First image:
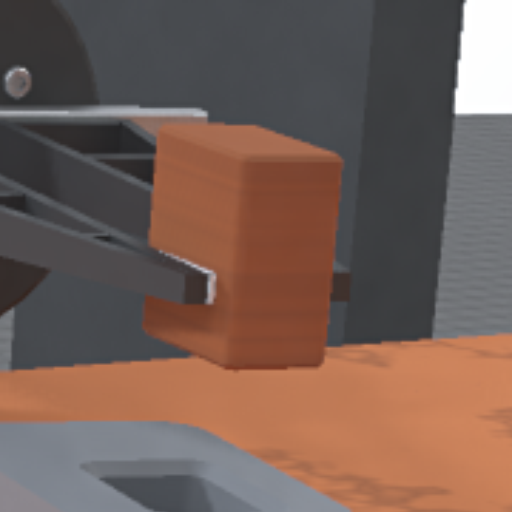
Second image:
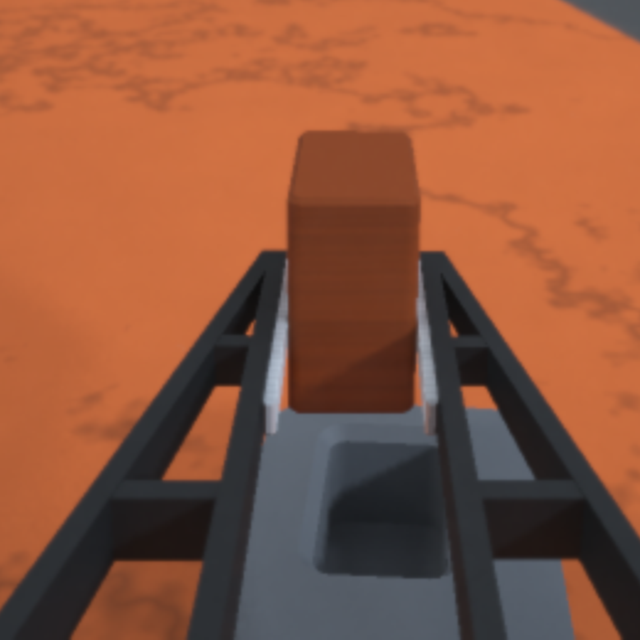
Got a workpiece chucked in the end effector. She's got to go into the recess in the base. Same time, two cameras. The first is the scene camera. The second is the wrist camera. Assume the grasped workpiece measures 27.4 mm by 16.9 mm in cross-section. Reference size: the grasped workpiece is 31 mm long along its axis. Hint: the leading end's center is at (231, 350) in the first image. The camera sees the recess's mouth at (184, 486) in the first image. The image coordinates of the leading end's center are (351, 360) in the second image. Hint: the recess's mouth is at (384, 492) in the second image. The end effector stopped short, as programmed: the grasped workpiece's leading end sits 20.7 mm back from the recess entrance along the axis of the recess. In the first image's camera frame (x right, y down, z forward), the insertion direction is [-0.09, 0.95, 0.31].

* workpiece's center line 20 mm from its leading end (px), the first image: (243, 213)
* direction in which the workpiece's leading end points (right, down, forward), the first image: [-0.09, 0.95, 0.31]
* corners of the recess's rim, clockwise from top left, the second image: (331, 429), (445, 434), (448, 568), (310, 562)
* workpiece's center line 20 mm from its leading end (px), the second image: (353, 232)
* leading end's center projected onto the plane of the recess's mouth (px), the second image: (349, 484)
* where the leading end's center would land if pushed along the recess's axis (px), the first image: (220, 488)
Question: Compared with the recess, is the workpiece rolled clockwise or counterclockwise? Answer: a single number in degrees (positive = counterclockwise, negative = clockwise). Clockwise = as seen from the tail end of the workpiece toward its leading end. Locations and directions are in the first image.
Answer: 4
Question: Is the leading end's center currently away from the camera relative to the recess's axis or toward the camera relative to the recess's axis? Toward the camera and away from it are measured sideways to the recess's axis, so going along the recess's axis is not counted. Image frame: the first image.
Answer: away
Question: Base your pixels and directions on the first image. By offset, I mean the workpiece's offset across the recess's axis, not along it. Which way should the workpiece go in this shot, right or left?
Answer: It should go left.
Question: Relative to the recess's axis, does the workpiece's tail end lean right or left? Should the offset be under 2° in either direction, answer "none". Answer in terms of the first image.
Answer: none
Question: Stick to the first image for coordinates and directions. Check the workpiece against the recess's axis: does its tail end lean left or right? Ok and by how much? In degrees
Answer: 0°
